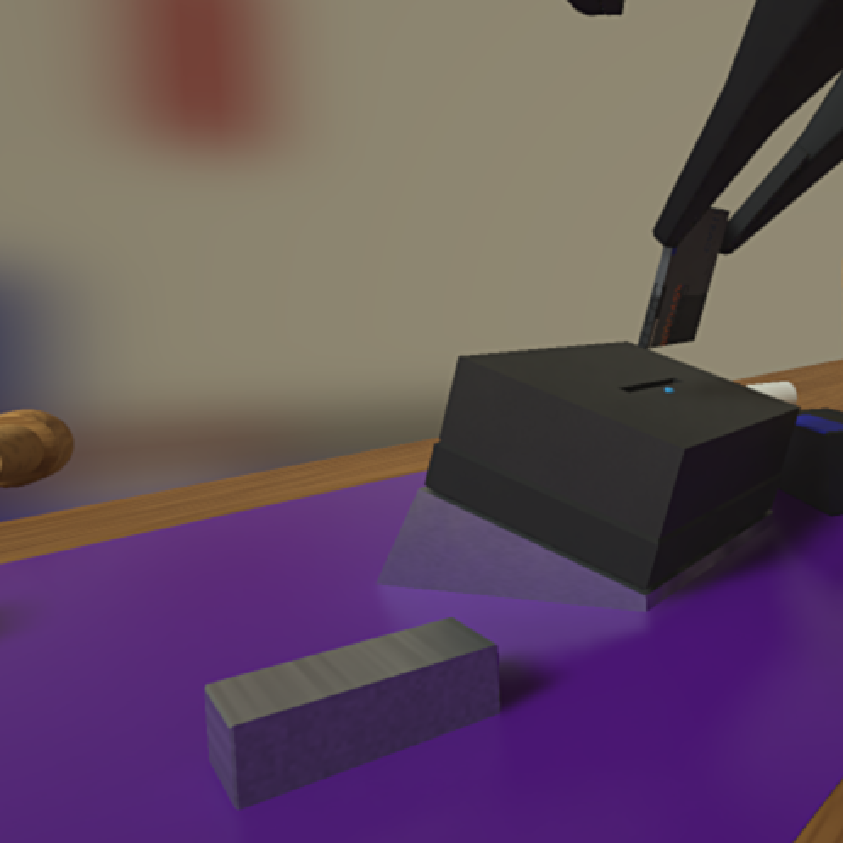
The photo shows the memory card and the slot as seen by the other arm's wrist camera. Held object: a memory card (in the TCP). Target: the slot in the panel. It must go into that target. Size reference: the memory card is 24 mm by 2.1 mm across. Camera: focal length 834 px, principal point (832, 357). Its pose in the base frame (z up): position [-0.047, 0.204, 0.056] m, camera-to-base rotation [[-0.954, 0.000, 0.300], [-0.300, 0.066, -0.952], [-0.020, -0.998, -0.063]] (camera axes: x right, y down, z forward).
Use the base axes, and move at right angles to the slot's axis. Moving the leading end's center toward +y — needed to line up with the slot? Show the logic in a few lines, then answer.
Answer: Move to the right ≈ -0.7 mm, along [-0.84, -0.45, -0.29]
Move further from the camera ≈ -1.3 mm, along [0.43, -0.89, 0.15]
y: -0.7 × -0.45 + -1.3 × -0.89 = 1.5 mm
So: Yes
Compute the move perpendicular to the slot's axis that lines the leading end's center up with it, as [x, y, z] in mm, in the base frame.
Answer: [0.0, 1.5, 0.0]
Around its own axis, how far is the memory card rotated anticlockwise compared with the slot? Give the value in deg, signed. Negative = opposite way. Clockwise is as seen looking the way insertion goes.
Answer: 2
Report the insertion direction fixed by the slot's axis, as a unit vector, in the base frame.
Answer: [0.33, 0.00, -0.94]
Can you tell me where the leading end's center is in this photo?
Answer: (667, 343)
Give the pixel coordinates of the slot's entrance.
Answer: (653, 384)
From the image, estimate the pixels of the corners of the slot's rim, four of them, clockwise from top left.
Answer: (618, 388), (674, 377), (684, 381), (629, 392)
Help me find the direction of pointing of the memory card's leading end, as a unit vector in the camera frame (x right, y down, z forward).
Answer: [-0.29, 0.94, 0.17]
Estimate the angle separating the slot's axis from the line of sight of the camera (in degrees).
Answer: 76
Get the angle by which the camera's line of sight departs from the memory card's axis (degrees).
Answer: 78
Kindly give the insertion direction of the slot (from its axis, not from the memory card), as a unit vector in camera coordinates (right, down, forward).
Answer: [-0.29, 0.94, 0.16]
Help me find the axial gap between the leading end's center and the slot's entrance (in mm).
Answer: 9.7
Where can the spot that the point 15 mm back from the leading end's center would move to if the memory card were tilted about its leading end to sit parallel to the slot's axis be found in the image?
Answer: (685, 280)
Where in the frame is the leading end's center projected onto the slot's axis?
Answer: (664, 344)
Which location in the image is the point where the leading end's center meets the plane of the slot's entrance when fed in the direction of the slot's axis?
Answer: (656, 384)
